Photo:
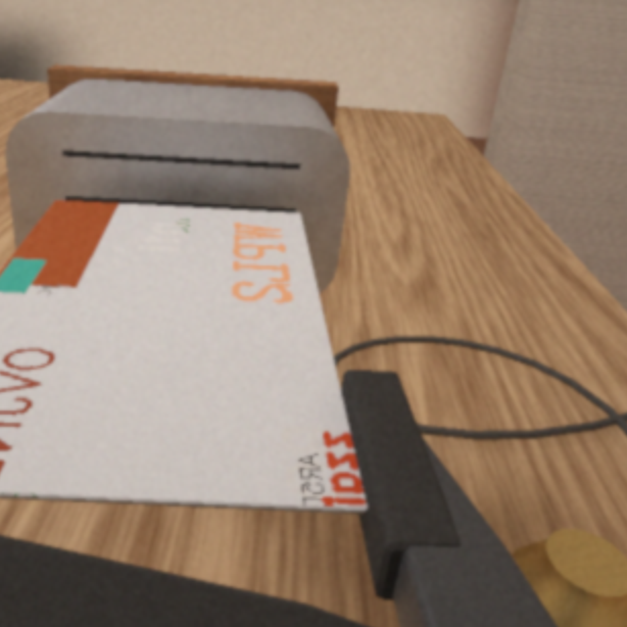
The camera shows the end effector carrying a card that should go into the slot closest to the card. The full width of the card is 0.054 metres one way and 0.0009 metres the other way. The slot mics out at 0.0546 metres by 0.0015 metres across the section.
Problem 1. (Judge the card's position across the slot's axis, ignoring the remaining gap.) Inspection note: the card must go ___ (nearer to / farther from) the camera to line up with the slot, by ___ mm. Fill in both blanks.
Farther from, 2.5 mm

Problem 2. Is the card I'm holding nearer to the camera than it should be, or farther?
It's nearer than it should be.
